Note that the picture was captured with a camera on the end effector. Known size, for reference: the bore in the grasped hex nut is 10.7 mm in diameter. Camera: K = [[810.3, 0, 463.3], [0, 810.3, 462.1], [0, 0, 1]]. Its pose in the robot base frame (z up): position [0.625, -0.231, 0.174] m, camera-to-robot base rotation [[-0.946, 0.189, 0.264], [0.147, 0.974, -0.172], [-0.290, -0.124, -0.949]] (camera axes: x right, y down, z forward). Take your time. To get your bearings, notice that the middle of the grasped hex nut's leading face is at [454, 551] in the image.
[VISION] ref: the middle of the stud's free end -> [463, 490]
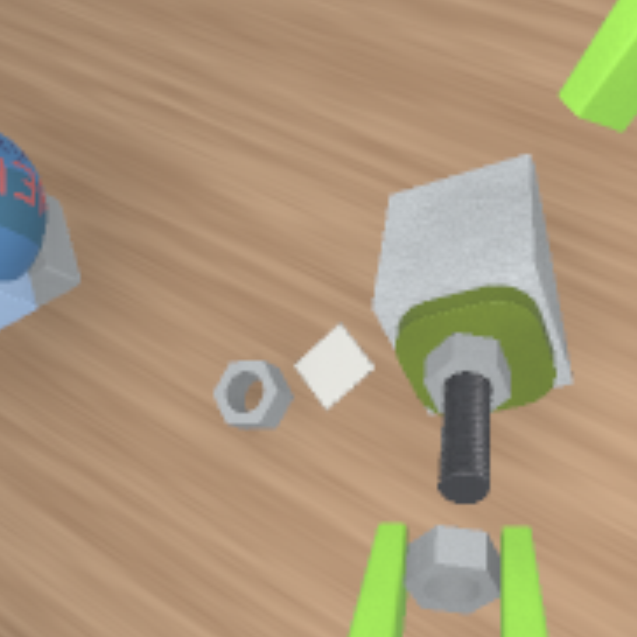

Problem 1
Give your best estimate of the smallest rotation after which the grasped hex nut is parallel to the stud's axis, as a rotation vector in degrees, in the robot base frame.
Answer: [0, 0, 0]
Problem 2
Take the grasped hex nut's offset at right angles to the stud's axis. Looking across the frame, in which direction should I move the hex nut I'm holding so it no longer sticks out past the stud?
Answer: To the right.
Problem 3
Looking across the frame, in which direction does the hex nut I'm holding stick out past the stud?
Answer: To the left.
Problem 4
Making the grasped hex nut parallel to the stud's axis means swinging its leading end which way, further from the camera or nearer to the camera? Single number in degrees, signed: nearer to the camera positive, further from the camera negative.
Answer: 0
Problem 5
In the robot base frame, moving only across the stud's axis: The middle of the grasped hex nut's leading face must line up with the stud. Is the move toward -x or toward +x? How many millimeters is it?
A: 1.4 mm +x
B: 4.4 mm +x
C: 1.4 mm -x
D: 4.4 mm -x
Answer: D
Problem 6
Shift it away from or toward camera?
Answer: Toward
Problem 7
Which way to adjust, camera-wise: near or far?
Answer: Near.
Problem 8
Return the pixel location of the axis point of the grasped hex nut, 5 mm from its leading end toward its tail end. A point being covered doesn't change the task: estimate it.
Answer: [453, 573]
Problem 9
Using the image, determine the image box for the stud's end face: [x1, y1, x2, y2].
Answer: [438, 473, 489, 505]
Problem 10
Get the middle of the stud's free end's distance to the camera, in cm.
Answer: 15.3 cm
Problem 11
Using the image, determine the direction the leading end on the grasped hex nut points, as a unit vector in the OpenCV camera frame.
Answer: [0.03, -0.76, 0.65]
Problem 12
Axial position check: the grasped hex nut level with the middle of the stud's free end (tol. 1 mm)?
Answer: No
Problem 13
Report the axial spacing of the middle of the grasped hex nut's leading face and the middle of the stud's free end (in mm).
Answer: 7.9
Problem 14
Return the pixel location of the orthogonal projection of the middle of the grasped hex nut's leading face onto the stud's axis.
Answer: [462, 524]
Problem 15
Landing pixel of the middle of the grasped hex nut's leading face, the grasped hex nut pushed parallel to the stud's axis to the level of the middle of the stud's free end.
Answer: [455, 517]
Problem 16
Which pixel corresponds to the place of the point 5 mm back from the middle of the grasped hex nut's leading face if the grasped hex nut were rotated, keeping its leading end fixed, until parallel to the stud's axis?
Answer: [453, 573]
